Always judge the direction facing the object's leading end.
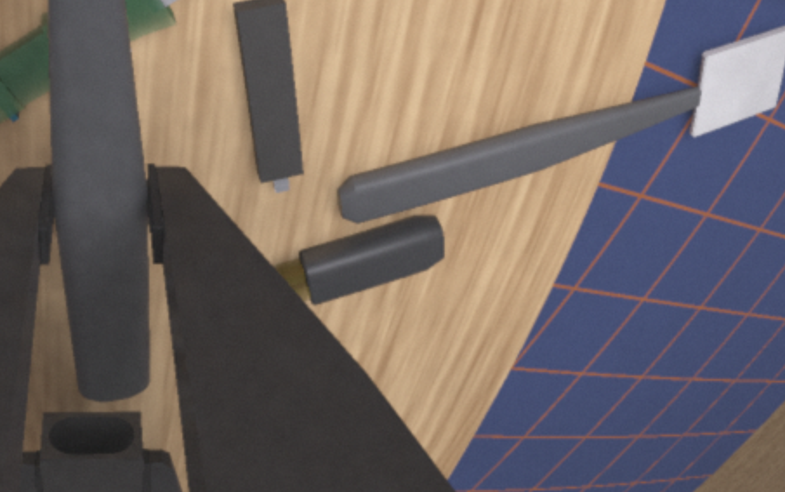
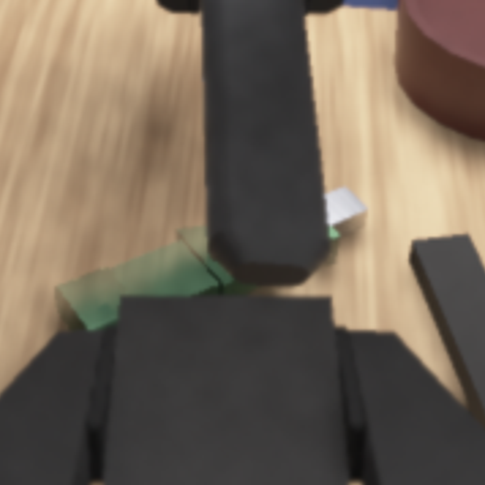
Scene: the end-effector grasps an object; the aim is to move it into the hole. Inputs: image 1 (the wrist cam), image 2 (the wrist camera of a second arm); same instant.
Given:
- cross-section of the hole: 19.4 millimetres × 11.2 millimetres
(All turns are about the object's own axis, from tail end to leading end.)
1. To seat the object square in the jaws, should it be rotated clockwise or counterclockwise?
counterclockwise
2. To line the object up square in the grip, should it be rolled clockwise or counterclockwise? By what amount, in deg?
counterclockwise, 9°
